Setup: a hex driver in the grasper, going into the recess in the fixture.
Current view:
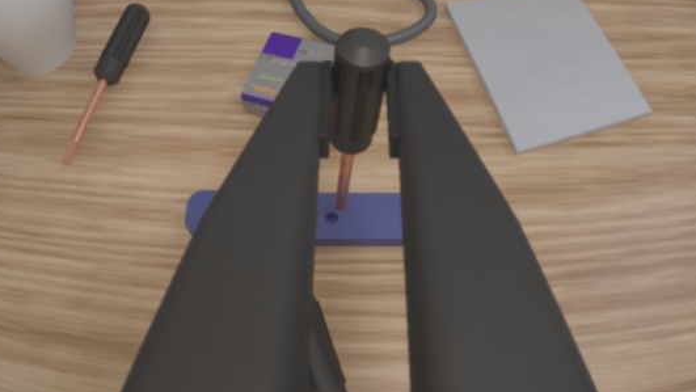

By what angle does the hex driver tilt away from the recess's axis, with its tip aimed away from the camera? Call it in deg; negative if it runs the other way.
-2
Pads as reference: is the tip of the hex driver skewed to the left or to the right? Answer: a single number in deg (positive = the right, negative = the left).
-5
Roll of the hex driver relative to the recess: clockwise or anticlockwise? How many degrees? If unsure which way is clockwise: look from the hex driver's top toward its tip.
Can't tell exactly from this view: somewhere between 8° clockwise and 22° anticlockwise. I'd look again from closer, or from another side.
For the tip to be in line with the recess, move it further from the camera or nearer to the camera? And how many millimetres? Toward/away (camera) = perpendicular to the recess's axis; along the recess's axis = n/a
4 mm nearer
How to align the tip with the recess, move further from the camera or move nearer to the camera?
Nearer
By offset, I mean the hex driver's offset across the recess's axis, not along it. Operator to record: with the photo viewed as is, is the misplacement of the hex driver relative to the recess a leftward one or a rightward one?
Rightward
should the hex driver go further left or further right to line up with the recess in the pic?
further left
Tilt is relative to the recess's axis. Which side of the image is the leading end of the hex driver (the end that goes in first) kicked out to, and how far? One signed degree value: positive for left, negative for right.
6°
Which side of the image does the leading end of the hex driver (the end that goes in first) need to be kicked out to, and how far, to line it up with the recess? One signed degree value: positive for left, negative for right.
-6°
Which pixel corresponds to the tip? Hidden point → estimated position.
[340, 206]
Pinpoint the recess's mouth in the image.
[331, 217]
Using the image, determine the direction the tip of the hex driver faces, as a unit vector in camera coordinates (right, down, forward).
[-0.09, 0.64, 0.76]
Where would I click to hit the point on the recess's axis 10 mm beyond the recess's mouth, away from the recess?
[330, 205]
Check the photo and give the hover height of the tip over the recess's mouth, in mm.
0
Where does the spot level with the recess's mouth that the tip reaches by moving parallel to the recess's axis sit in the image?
[340, 206]
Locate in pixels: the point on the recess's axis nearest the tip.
[331, 217]
